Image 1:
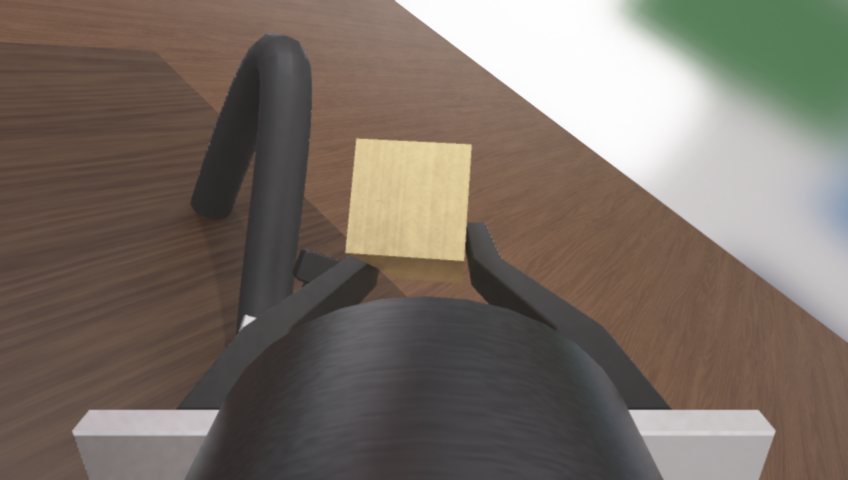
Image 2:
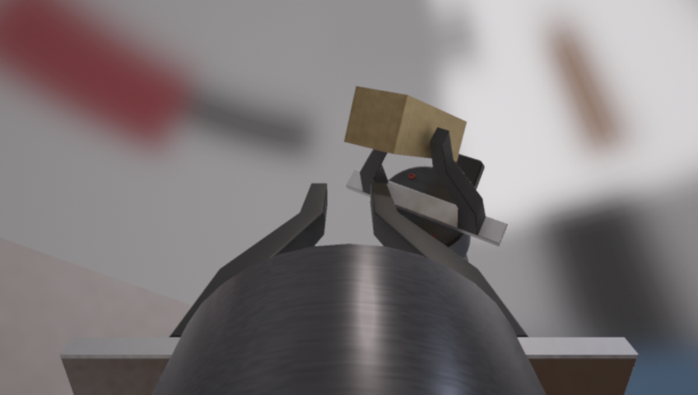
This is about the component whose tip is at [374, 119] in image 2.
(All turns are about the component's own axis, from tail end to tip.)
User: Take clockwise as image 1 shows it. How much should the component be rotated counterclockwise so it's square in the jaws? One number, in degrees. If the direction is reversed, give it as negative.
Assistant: 4.3
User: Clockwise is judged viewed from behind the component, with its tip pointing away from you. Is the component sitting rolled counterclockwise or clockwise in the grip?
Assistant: Clockwise
